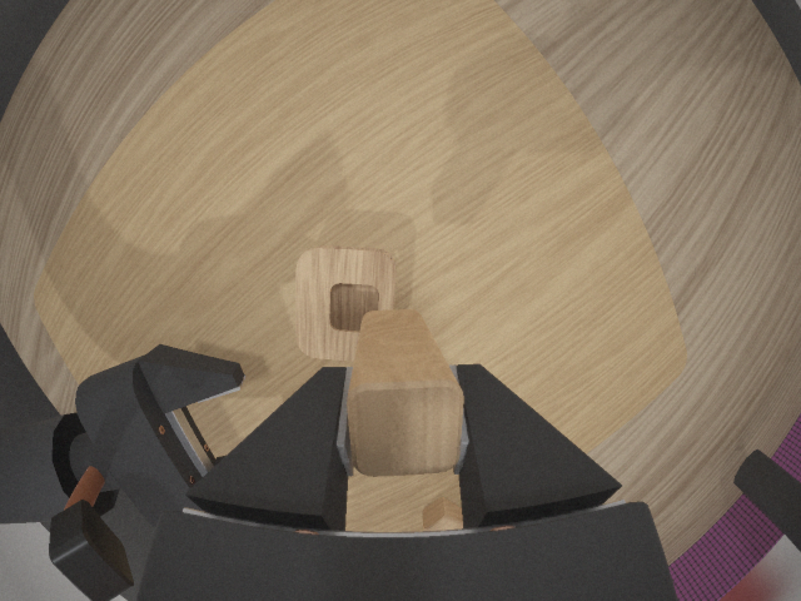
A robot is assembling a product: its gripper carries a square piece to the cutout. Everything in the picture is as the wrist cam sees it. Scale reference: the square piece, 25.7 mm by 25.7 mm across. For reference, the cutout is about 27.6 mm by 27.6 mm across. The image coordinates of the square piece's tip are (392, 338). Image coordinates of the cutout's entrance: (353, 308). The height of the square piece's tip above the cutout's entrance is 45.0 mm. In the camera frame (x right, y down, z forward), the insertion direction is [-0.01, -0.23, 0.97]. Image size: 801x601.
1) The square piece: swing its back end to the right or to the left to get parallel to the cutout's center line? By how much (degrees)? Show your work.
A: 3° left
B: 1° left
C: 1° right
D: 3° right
Tip at (392, 338)
50 mm back along its center line: (399, 387)
If it were straight, that would be at (391, 392)
The difference has a component of 8.1 px to the right
At about 3.41 px/mm, that's 8.1 / 3.41 = 2.4 mm
Its back end leans asin(2.4 / 50) = 3° that way, so its tip points to the left
So: A
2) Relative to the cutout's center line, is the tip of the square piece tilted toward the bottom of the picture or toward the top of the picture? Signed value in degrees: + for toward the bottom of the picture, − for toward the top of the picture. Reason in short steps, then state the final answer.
Tip at (392, 338)
50 mm back along its center line: (399, 387)
If it were straight, that would be at (391, 392)
The difference has a component of 4.6 px toward the top of the picture
At about 3.01 px/mm, that's 4.6 / 3.01 = 1.5 mm
Its back end leans asin(1.5 / 50) = 2° that way, so its tip points toward the bottom of the picture
So: 2
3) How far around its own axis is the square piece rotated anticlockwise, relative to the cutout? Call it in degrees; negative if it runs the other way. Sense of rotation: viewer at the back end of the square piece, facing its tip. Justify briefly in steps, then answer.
Across its tip, its midline runs from (365, 339) to (419, 337)
Matched to the cutout, that would run from (365, 337) to (419, 339)
So it's rolled about 5° anticlockwise
So: 5
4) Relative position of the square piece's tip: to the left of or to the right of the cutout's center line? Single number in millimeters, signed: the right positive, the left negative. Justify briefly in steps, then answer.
Tip at (392, 338), cutout at (353, 308)
Gap along the axis ≈ 45.0 mm
Pushed straight in, it lands at (393, 312)
Its miss has a component of 39.6 px to the right
Scale that way ≈ 1.79 px/mm
Offset = 39.6 / 1.79 = 22.1 mm
So: 22.1
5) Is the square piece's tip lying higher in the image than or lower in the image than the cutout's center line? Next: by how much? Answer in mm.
2.6 mm lower
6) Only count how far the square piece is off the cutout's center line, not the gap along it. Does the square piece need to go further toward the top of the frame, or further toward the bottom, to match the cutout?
Further toward the top
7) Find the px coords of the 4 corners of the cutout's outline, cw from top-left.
(330, 282), (379, 285), (376, 333), (328, 330)
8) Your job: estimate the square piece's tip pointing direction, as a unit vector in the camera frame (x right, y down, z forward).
[-0.06, -0.20, 0.98]
